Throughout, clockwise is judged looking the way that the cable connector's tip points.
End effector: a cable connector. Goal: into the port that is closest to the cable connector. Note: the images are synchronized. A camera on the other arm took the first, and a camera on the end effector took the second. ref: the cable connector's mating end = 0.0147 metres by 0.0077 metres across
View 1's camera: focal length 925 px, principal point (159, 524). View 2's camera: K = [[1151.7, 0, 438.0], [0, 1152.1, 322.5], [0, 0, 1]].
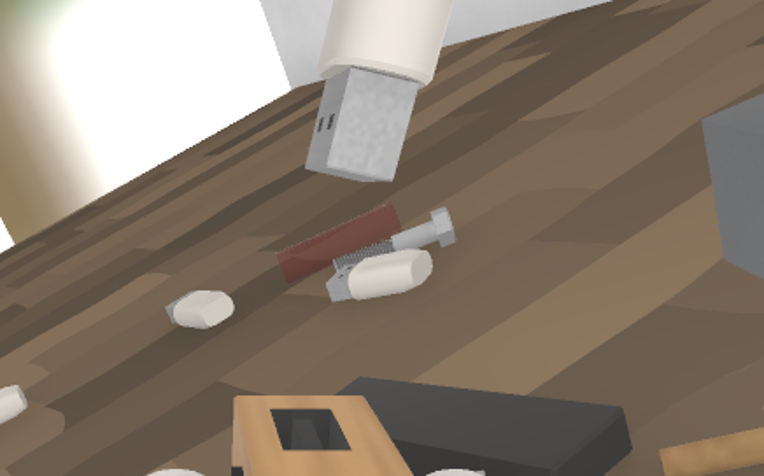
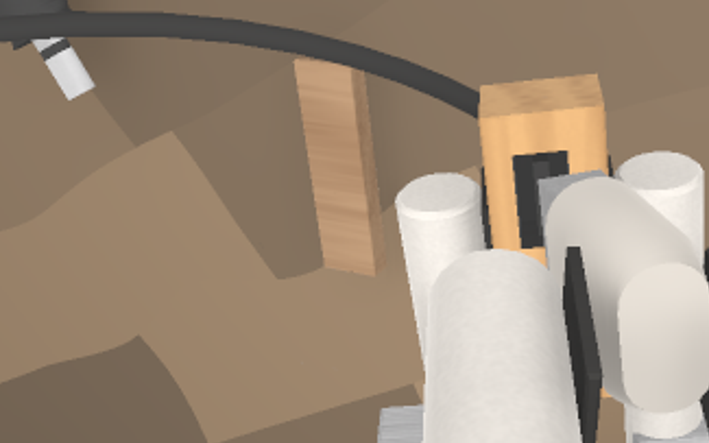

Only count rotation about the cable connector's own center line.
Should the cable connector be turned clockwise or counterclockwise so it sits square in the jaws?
clockwise
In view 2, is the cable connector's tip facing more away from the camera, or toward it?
away
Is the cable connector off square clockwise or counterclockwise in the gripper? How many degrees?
counterclockwise, 8°
